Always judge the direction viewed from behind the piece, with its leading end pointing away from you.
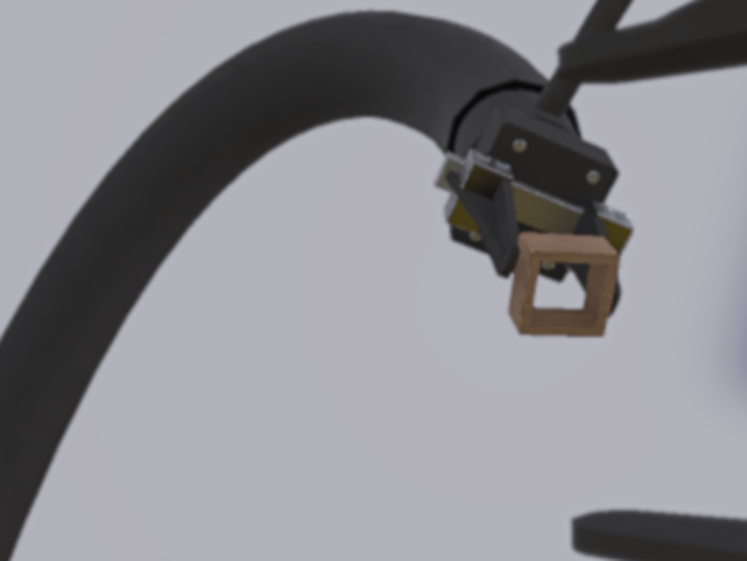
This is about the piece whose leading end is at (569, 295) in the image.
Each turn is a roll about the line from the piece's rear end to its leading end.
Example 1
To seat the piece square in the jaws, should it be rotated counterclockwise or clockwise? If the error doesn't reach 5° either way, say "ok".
counterclockwise
